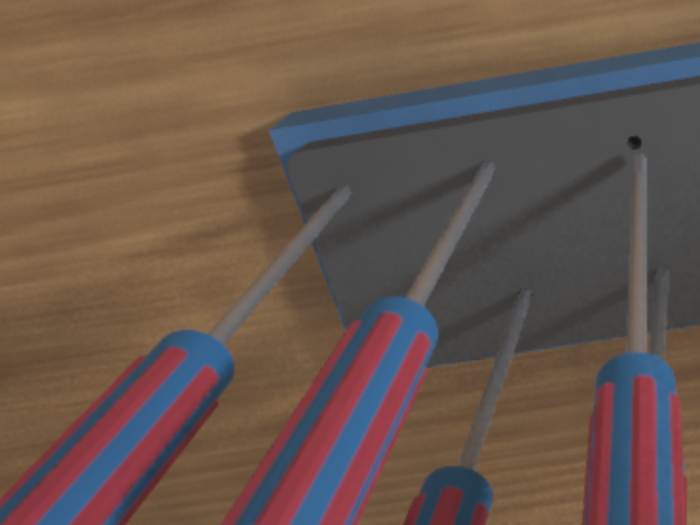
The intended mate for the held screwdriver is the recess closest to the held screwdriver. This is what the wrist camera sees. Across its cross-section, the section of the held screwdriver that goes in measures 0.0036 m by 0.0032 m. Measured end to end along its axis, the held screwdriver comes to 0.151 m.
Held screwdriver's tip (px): (639, 159)
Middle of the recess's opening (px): (634, 142)
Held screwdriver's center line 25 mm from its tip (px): (638, 208)
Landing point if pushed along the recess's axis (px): (640, 151)
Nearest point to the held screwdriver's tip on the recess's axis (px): (633, 150)
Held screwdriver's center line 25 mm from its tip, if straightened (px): (633, 197)
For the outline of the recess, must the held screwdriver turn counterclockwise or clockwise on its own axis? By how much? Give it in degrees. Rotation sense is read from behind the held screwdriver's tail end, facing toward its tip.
Unclear from this view: probably between 20° clockwise and 13° counterclockwise. I'd look again from closer, or from another side.
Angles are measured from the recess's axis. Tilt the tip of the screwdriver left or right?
Right
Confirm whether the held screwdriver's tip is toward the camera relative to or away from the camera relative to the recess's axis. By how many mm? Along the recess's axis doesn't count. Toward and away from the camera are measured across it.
2 mm away
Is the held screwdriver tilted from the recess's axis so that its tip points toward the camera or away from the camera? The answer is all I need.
Toward
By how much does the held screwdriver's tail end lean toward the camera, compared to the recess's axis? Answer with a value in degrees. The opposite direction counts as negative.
-6
